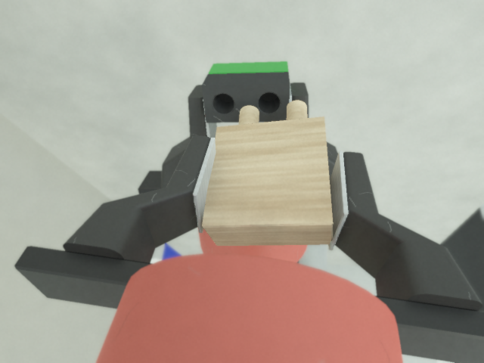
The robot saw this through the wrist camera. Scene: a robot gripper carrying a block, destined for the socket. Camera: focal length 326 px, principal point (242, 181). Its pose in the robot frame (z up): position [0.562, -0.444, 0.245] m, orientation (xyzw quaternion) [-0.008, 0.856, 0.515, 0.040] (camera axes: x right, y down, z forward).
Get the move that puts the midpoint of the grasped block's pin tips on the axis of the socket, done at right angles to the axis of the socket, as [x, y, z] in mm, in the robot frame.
[10.2, -0.1, 0.0]
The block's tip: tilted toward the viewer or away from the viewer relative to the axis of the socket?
toward
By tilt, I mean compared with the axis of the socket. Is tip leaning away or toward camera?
toward
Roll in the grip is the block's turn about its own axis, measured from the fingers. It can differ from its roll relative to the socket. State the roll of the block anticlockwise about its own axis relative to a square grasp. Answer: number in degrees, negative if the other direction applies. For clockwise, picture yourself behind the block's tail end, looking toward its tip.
11.8
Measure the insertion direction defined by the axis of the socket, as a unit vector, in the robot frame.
[0.00, 0.45, -0.89]
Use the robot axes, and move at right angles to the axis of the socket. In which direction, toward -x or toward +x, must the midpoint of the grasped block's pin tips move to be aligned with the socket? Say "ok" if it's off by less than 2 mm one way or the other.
+x
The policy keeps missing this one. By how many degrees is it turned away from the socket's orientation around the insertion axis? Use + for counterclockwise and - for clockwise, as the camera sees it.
8.0°
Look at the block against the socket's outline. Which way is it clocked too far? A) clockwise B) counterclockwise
B
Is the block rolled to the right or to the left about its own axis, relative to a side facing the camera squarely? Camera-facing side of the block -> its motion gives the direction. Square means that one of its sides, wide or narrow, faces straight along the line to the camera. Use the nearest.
left
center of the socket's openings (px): (246, 104)
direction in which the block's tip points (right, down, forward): [0.07, -0.85, 0.53]
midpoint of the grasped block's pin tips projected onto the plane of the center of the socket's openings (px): (272, 105)
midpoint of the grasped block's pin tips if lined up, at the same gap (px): (245, 107)
